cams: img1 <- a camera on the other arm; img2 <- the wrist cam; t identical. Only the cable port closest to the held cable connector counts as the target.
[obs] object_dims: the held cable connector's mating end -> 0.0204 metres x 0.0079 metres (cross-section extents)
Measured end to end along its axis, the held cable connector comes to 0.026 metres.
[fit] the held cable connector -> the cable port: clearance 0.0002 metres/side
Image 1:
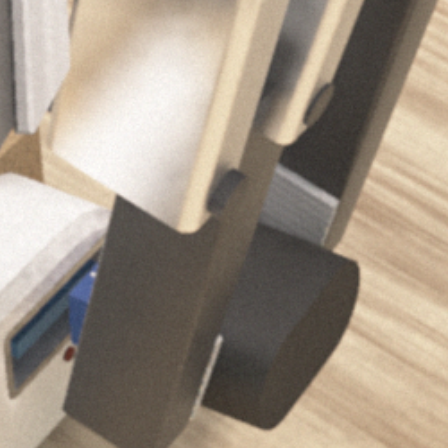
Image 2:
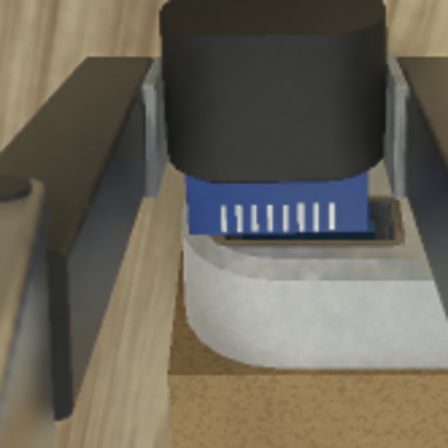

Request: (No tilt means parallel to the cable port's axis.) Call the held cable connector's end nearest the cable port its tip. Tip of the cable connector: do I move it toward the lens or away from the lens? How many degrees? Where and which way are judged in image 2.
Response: Away from the lens, 1.9°
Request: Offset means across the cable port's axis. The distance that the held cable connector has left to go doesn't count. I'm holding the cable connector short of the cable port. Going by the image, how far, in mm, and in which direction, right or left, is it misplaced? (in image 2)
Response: 4 mm, left
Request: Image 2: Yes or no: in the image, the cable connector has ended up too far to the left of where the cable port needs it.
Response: Yes
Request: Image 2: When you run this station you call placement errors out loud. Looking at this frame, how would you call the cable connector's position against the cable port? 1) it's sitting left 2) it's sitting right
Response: 1
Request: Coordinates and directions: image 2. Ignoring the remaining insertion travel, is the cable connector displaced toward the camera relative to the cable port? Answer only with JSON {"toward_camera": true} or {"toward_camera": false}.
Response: {"toward_camera": true}
